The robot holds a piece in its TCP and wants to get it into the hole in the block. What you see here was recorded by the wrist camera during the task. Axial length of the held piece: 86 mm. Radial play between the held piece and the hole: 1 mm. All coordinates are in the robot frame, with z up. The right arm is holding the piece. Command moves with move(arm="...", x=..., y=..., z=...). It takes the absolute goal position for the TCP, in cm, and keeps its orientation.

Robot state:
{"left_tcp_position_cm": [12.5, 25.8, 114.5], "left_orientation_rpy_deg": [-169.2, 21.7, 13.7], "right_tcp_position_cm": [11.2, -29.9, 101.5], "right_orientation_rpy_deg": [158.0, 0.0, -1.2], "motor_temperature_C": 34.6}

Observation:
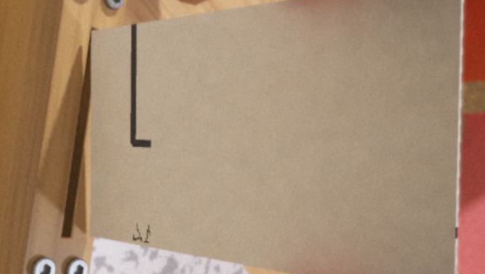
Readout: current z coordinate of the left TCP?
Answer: 114.5 cm
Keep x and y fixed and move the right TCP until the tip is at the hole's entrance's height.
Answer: move(arm="right", x=11.2, y=-29.9, z=101.3)
